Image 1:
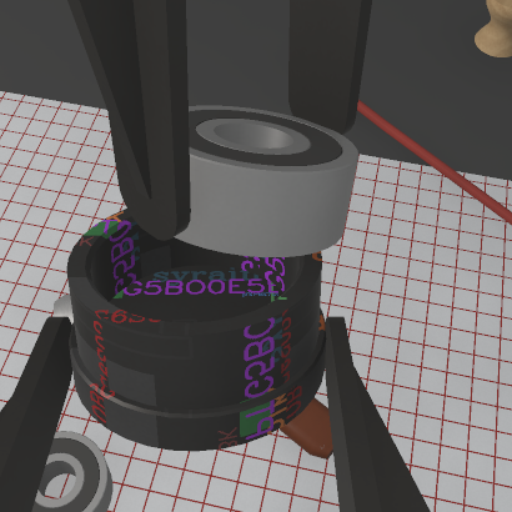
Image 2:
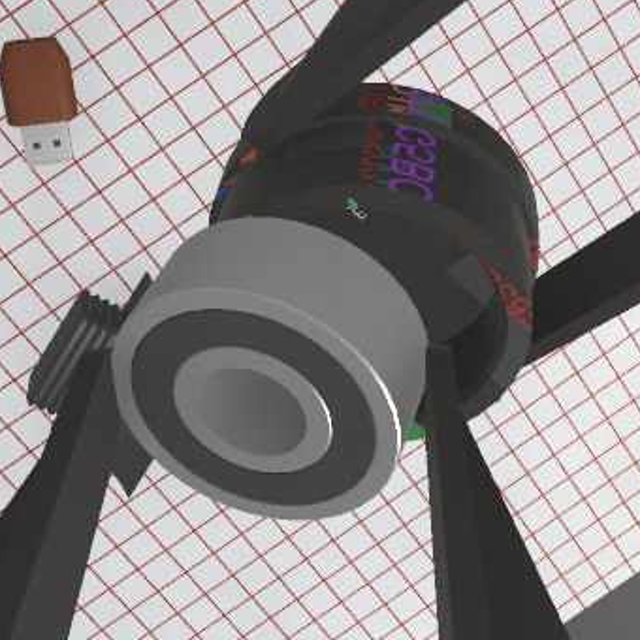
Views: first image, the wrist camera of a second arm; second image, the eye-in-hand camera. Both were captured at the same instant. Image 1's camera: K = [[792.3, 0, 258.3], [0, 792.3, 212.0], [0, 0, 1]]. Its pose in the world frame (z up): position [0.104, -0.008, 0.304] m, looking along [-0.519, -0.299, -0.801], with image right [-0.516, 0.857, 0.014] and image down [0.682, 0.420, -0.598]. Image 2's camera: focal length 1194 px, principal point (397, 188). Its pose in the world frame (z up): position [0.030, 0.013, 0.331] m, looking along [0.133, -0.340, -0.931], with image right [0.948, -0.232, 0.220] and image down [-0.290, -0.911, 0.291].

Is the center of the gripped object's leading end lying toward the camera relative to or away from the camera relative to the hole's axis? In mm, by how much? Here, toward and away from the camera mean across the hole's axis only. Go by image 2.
Toward, 2.1 mm

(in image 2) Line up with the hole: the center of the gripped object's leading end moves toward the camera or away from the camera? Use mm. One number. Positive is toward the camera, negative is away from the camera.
-2.1

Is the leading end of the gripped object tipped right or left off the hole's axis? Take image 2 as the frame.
Right

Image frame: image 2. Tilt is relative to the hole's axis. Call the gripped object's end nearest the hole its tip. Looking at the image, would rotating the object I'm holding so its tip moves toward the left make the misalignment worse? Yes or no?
No
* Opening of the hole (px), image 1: (195, 255)
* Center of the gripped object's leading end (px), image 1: (242, 212)
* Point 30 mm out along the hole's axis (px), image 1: (188, 99)
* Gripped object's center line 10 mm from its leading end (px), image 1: (250, 159)
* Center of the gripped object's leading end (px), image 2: (291, 335)
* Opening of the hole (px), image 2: (362, 324)
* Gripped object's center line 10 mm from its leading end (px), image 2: (264, 387)
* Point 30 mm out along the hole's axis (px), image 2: (339, 496)
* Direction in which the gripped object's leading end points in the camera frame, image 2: [0.26, -0.54, 0.80]
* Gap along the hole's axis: 6.8 mm
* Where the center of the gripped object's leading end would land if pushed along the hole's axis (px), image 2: (298, 301)
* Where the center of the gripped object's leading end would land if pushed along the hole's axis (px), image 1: (242, 244)

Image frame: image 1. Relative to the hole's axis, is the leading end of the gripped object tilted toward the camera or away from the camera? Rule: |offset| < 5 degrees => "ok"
Toward

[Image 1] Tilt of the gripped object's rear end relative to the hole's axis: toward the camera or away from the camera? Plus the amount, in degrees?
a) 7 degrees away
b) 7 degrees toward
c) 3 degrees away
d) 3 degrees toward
a
